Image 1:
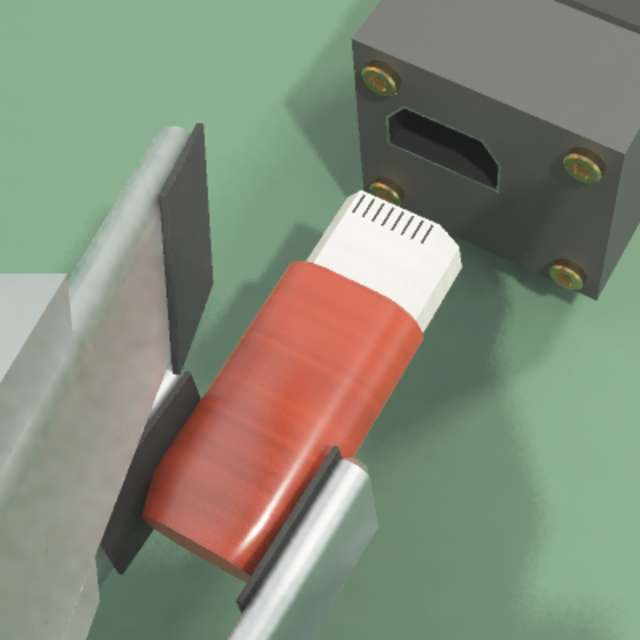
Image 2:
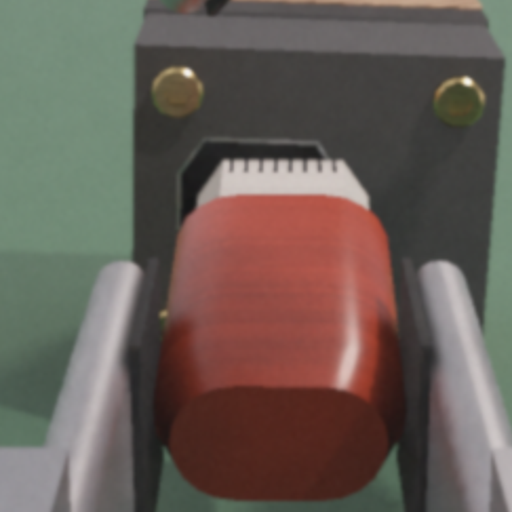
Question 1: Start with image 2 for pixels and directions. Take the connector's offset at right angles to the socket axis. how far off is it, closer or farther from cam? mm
closer, 2.8 mm
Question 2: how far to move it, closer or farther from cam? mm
farther, 2.8 mm
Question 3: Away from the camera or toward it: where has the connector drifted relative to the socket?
Toward it
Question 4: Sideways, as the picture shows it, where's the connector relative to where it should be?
Too far right
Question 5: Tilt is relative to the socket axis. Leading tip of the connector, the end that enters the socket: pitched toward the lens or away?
Toward the lens
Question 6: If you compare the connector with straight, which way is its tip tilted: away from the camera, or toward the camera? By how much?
Toward the camera, 6 degrees
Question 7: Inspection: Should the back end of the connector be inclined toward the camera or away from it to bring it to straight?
The back end should be inclined 6° toward the camera.
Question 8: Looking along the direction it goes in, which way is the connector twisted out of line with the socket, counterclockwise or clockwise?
It's twisted 2° counterclockwise out of line.
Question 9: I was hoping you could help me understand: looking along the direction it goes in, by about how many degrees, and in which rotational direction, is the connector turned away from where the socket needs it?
2° counterclockwise
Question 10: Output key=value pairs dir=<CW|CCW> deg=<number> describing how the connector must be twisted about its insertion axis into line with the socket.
dir=CW deg=2
